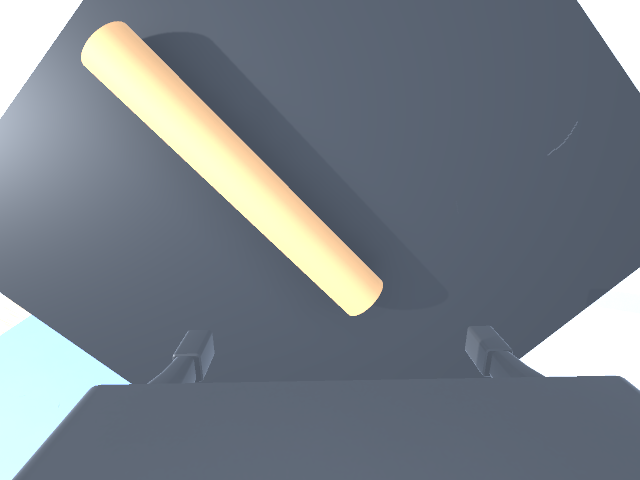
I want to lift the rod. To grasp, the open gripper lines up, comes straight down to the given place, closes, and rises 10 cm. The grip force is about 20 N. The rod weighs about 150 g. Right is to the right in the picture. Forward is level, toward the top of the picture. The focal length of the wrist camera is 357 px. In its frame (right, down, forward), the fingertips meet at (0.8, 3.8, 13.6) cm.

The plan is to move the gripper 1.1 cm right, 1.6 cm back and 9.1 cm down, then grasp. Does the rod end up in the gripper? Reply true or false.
false
